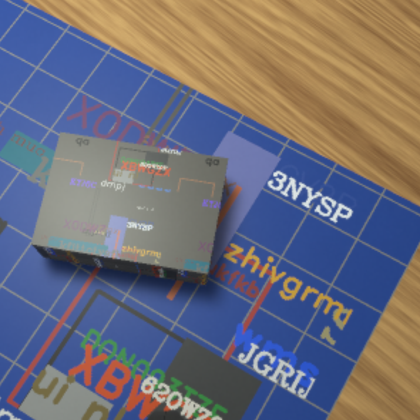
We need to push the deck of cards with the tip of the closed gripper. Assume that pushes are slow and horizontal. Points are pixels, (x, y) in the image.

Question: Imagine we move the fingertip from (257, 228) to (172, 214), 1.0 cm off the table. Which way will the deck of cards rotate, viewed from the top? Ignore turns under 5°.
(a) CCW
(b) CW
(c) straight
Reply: c
